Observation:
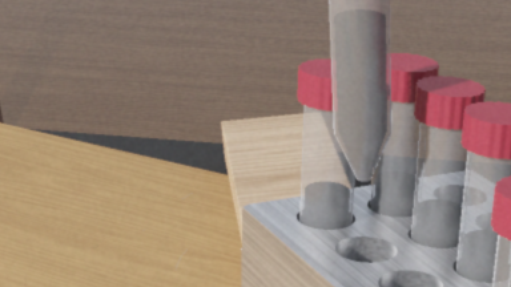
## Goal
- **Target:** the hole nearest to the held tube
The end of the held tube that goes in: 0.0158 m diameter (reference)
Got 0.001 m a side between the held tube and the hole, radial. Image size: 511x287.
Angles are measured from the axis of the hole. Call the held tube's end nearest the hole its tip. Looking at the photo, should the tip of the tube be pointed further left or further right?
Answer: It should be pointed further left.
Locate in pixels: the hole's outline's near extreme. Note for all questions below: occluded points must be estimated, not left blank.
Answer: [365, 262]
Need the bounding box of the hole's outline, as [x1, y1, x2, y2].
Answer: [335, 236, 397, 262]
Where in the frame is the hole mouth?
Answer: [366, 249]
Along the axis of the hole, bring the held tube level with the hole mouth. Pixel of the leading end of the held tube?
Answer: [359, 251]
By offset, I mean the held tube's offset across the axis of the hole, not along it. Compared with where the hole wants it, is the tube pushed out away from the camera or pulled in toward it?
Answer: Pulled in
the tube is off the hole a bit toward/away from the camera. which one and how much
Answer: toward, 1.9 mm
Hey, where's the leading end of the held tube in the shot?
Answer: [364, 178]
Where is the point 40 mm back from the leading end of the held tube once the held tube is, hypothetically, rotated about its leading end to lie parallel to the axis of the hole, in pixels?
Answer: [372, 39]
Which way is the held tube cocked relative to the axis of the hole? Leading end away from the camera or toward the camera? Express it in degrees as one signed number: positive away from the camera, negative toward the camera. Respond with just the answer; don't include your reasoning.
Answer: 4
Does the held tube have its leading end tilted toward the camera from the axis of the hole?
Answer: No
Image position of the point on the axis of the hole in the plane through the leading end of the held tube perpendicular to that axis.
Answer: [370, 176]
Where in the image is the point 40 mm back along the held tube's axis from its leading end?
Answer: [360, 41]
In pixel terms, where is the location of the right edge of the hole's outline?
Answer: [397, 251]
